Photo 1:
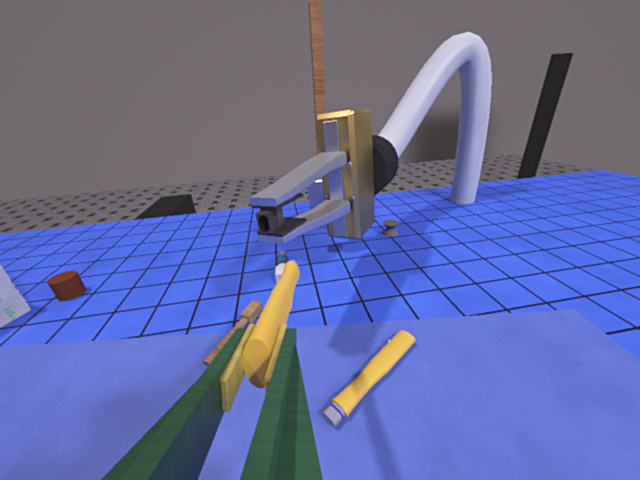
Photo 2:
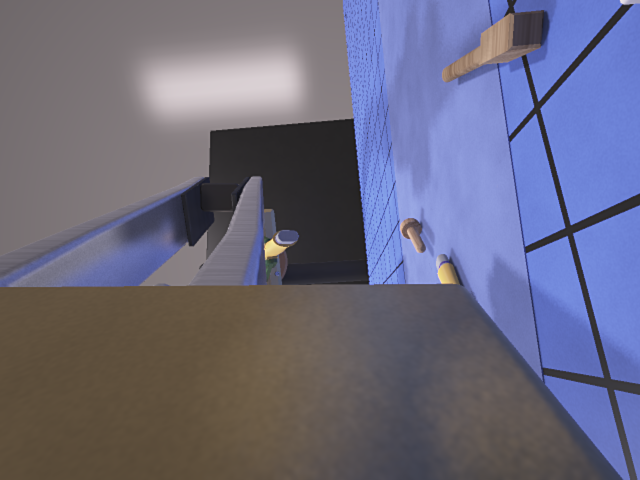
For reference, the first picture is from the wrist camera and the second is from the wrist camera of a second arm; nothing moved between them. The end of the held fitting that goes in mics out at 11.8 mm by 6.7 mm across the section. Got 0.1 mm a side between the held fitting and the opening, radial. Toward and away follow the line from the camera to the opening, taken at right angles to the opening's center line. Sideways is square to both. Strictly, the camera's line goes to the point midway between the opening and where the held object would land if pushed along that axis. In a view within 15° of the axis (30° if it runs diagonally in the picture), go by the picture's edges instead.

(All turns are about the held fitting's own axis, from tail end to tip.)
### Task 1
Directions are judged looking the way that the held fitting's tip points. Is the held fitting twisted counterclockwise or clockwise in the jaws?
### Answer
counterclockwise
